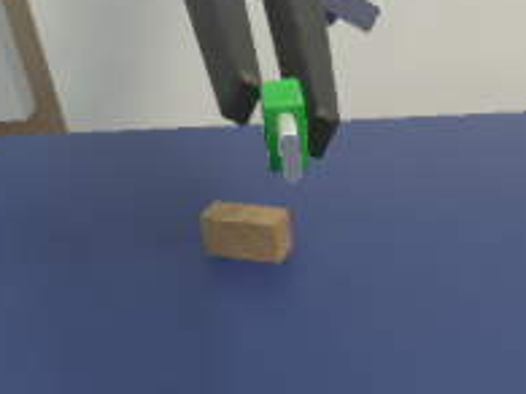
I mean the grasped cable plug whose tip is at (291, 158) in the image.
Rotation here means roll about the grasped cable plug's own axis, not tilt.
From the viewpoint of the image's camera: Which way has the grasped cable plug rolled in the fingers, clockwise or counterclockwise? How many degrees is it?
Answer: 30.9° counterclockwise
